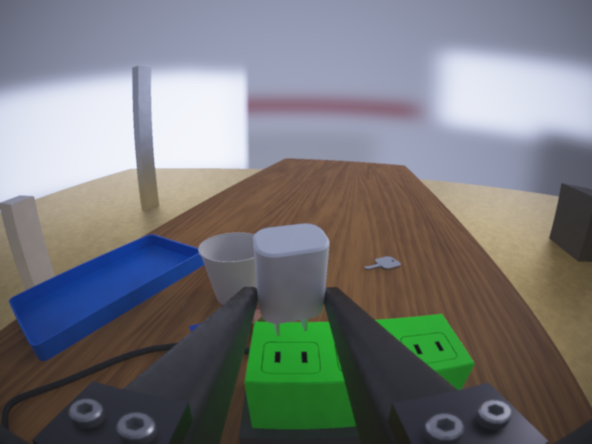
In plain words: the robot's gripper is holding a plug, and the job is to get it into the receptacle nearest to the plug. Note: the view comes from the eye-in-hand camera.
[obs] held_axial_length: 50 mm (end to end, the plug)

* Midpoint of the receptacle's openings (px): (291, 357)
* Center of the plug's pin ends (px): (290, 329)
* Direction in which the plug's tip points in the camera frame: [0.00, 0.88, 0.47]
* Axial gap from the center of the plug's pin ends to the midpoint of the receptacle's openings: 14.8 mm
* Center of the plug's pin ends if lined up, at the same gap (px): (291, 334)
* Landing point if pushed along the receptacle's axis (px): (290, 351)

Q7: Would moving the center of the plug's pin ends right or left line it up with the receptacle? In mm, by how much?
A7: 0.3 mm right

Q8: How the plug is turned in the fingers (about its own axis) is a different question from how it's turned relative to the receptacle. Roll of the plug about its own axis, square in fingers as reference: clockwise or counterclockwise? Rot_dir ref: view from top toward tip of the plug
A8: Counterclockwise

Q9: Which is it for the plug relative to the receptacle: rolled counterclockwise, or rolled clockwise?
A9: Counterclockwise

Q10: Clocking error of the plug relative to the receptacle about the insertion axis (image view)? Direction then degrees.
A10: CCW 14 deg

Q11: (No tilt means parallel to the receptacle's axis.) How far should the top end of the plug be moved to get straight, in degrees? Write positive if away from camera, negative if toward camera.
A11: +9°

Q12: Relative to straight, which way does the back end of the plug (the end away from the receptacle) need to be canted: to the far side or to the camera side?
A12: Far side

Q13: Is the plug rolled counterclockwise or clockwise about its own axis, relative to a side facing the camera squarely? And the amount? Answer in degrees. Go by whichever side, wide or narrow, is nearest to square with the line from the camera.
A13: 14° counterclockwise

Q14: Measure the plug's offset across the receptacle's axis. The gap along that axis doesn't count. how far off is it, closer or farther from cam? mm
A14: farther, 4.0 mm

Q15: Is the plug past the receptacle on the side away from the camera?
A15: Yes
